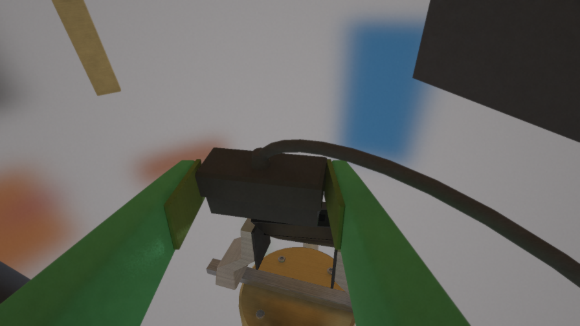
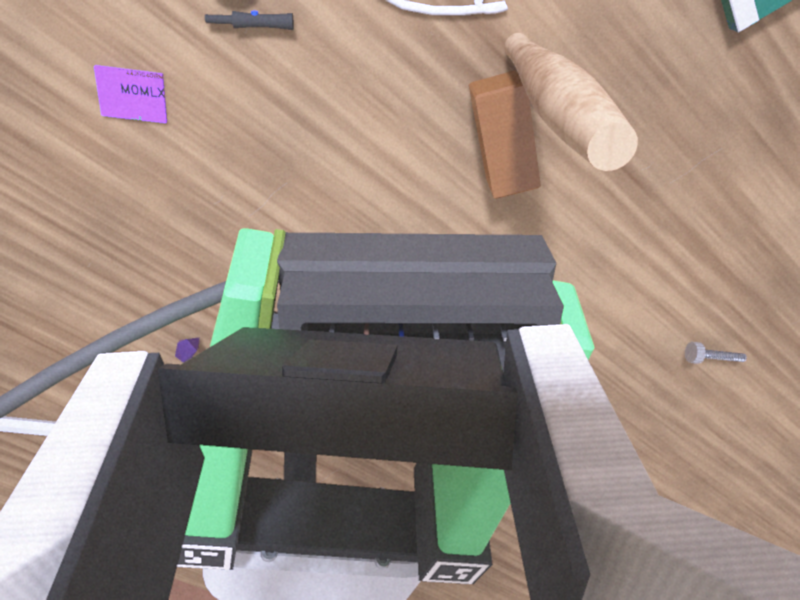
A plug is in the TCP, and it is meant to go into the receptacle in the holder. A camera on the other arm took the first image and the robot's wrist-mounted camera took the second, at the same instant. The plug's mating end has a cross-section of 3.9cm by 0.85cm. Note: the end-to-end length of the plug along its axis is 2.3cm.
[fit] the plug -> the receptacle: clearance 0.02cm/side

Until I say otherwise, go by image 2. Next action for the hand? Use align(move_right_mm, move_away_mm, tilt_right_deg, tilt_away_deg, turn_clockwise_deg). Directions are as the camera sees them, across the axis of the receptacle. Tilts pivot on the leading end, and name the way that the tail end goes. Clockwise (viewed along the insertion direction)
align(8.8, 4.4, 7, 23, 0)
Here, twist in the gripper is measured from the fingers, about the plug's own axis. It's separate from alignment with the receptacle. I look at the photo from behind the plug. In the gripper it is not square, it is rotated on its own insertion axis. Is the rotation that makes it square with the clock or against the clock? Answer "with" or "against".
against
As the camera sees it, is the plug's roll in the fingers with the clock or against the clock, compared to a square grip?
with the clock
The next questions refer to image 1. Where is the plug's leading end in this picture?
[289, 215]
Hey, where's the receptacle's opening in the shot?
[267, 206]
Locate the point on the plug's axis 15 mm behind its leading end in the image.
[297, 225]
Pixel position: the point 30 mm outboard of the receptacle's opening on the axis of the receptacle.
[272, 246]
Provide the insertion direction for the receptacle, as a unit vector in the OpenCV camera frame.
[-0.05, -0.78, -0.62]
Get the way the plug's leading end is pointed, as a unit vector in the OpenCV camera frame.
[-0.26, -0.49, -0.83]
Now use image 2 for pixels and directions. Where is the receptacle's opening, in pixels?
[419, 344]
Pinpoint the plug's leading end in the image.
[365, 361]
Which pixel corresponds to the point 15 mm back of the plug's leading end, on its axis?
[346, 394]
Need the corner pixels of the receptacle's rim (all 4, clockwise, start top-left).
[300, 322], [539, 323], [531, 365], [303, 365]
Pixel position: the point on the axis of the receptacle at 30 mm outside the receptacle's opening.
[434, 489]
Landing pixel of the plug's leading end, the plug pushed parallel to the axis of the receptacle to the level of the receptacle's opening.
[366, 325]
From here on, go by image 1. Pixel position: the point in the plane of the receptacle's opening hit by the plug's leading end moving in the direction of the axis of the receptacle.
[288, 202]
